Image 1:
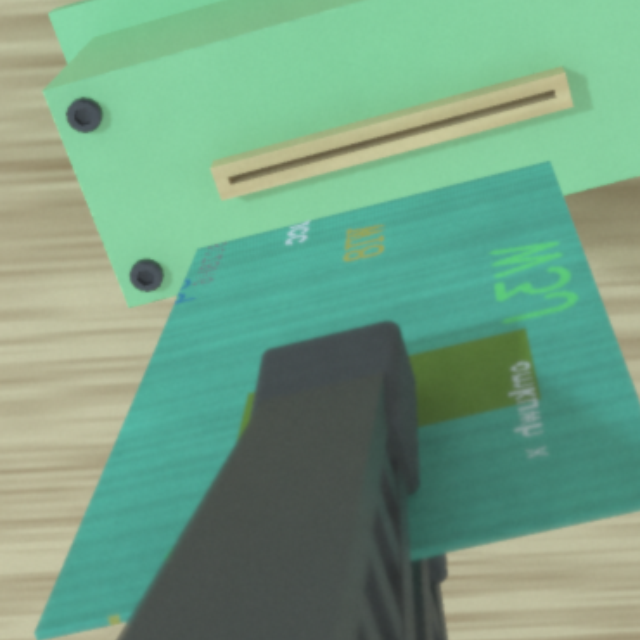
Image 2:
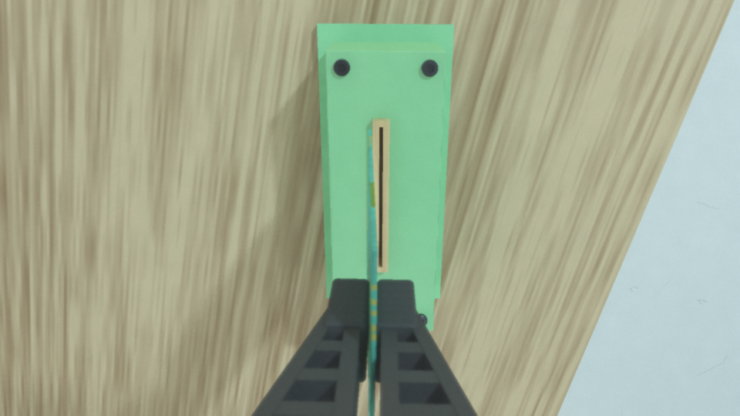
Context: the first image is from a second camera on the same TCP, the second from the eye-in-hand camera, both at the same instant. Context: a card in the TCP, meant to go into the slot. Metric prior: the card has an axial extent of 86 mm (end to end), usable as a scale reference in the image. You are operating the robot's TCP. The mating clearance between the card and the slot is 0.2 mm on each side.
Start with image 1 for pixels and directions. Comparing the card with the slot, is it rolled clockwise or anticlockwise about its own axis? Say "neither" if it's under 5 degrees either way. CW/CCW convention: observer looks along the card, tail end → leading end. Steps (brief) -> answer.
Across its leading end, its midline runs from x=207, y=248 to x=541, y=165
Matched to the slot, that would run from x=208, y=250 to x=540, y=163
So it's rolled about 1° clockwise
=> neither
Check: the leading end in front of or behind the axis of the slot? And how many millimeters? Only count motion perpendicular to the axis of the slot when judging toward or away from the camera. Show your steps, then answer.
Image 1: leading end at x=371, y=207, slot at x=389, y=138
Image 2: leading end at x=369, y=209, slot at x=380, y=200
Let g be the gap along the axis, d the offset away from image 1's camera, and s the offset to the right in image 1
s ≈ -2.5 mm
In image 1 it looks 10.3 mm out along the axis: 0.32 g + 0.95 d + 0.02 s = 10.3
In image 2 it looks 2.9 mm out along the axis: 0.35 g - 0.27 d + 0.89 s = 2.9
Solving: g = 18.3 mm, d = 4.7 mm
=> behind, 4.7 mm
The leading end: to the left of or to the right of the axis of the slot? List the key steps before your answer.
Leading end at x=371, y=207, slot at x=389, y=138
Gap along the axis ≈ 18.2 mm
Pushed straight in, it lands at x=373, y=165
Its miss has a component of 15.5 px to the left
Scale that way ≈ 6.2 px/mm
Offset = 15.5 / 6.2 = 2.5 mm
=> left
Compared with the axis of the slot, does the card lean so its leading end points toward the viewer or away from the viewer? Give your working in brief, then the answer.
If it were straight, the card would be seen about 22° from end-on
It's seen about 20° from end-on
Its tail end leans 22 - 20 = 2° toward the viewer, so its leading end points away from the viewer
=> away
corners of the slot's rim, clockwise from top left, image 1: x=232, y=175, x=548, y=90, x=550, y=99, x=235, y=183
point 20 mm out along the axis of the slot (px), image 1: x=389, y=181
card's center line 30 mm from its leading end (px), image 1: x=366, y=290
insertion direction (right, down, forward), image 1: [0.01, -0.35, 0.93]
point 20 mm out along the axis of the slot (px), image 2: x=380, y=222
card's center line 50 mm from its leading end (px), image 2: x=370, y=284
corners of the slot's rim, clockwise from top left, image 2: x=379, y=129, x=383, y=129, x=382, y=265, x=378, y=265
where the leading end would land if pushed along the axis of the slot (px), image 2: x=370, y=190
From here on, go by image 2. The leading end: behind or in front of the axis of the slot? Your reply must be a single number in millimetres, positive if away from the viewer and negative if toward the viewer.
-3.7
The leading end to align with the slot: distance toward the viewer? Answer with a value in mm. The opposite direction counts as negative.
-3.7
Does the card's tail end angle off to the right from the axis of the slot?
yes
